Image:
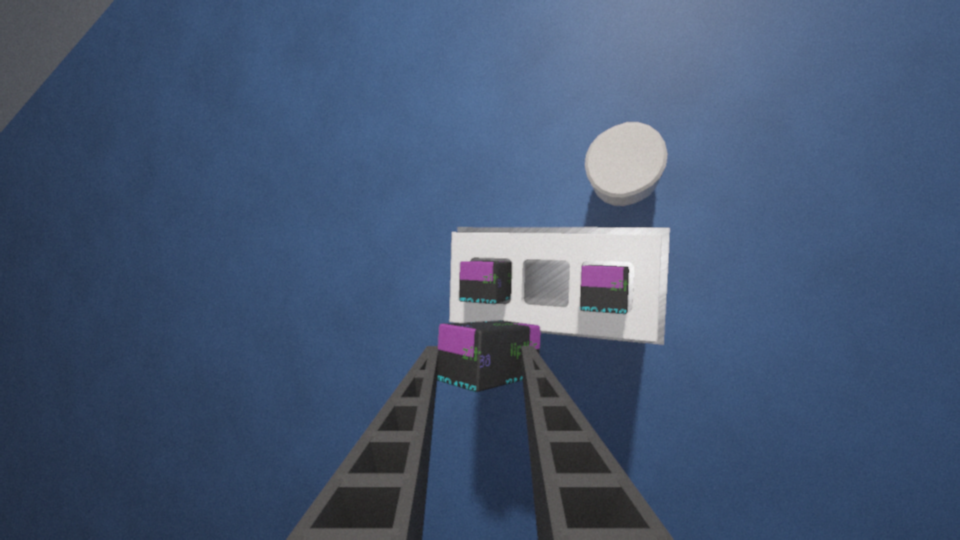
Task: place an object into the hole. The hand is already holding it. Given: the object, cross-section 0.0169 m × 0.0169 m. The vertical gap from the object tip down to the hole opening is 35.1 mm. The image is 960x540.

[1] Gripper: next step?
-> Swing the object's back end 21 degrees right and 4 degrees down in the image, pivoting on its leading end. Move the object 0.17 cm right and 1.96 cm up in the image. Then push it straight in.

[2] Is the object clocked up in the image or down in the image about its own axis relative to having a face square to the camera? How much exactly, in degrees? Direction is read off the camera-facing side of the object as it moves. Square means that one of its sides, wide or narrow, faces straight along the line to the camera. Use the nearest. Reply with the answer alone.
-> 15 degrees down
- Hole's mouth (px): [545, 283]
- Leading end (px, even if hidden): [519, 347]
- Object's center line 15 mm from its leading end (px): [490, 351]
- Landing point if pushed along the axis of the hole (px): [540, 329]
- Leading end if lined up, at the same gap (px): [524, 289]
